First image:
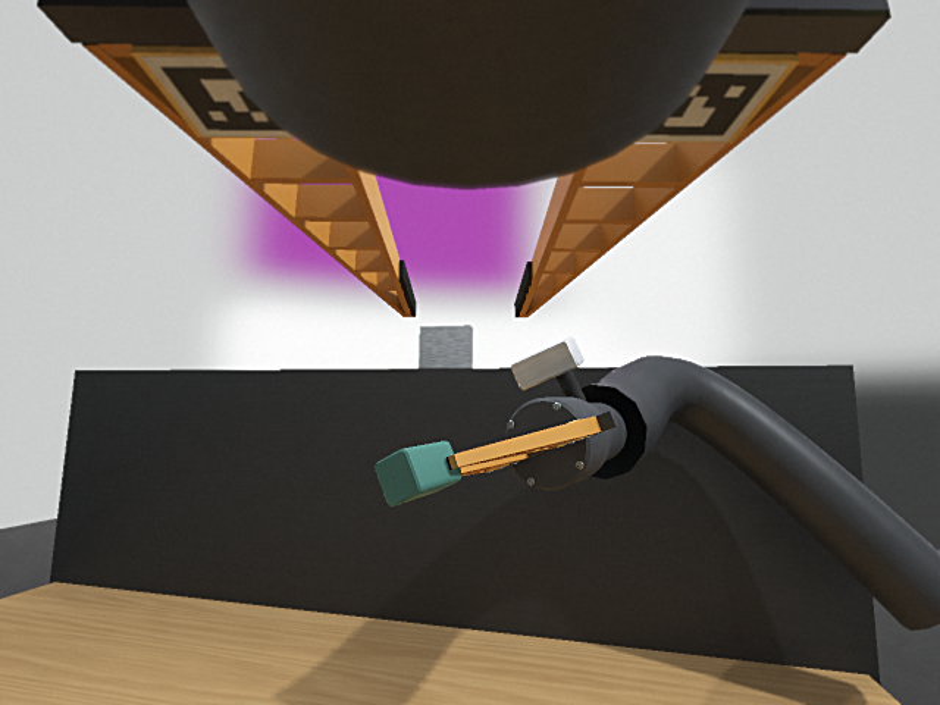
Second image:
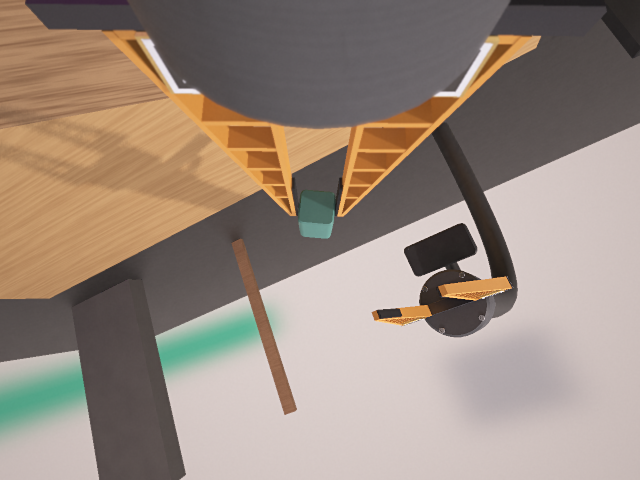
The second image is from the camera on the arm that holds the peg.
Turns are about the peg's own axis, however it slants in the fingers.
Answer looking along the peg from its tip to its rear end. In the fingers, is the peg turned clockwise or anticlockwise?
anticlockwise
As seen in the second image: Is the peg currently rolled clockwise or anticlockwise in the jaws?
clockwise
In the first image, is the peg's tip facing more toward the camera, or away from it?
toward
